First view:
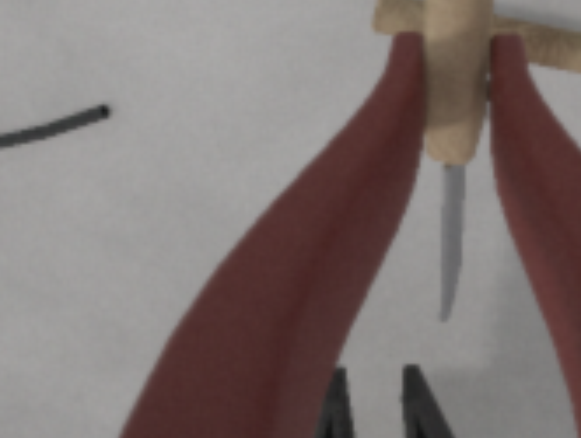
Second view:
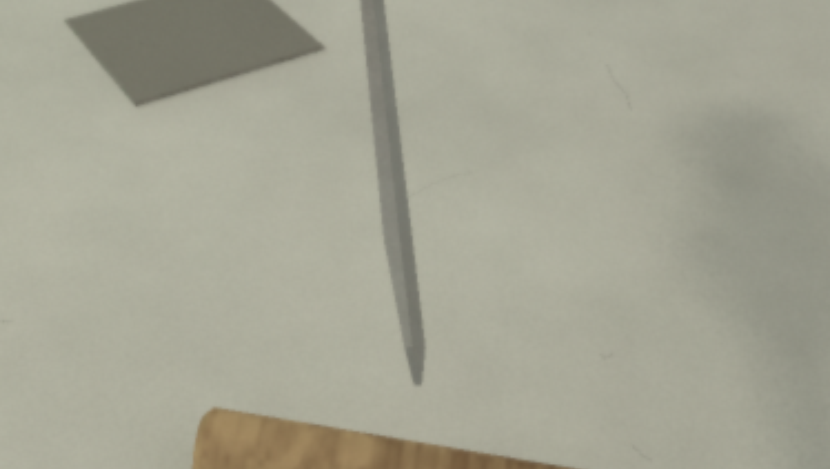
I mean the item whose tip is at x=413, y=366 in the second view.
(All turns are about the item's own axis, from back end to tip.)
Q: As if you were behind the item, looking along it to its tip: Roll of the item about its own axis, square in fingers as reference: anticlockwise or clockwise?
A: clockwise
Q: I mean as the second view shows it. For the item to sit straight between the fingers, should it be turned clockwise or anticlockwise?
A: clockwise
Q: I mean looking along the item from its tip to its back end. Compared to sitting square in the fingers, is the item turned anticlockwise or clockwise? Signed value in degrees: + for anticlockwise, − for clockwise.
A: 12
